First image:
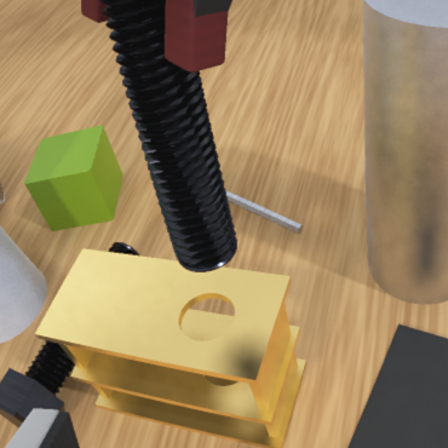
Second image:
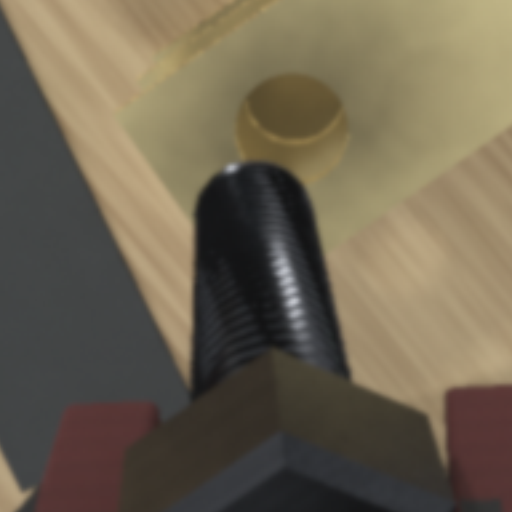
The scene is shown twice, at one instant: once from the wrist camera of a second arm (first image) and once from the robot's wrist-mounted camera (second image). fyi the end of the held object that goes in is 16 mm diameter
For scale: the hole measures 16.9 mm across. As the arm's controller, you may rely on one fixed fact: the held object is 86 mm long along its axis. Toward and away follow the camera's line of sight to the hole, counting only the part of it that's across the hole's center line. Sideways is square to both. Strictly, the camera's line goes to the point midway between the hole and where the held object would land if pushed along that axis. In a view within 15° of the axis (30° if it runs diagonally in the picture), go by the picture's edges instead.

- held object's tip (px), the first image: [207, 251]
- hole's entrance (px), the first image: [206, 316]
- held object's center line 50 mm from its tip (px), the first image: [159, 67]
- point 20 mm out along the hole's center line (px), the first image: [188, 272]
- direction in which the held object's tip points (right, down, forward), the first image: [0.08, 0.67, 0.74]
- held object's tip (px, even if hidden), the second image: [254, 215]
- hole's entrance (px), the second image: [291, 129]
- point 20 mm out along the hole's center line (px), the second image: [288, 162]
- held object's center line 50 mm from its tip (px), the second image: [272, 397]
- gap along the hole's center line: 27.5 mm
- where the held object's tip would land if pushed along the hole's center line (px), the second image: [262, 164]
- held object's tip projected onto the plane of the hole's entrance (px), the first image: [229, 314]
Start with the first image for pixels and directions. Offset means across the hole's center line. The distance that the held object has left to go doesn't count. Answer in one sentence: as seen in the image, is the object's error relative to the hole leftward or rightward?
Its error is rightward.
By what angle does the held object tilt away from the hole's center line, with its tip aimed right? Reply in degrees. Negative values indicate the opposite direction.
-3
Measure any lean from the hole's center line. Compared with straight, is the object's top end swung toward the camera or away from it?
The top end is swung away from the camera.
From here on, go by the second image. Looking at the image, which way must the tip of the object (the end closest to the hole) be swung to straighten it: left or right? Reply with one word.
right
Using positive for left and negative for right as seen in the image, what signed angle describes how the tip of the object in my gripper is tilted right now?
5°
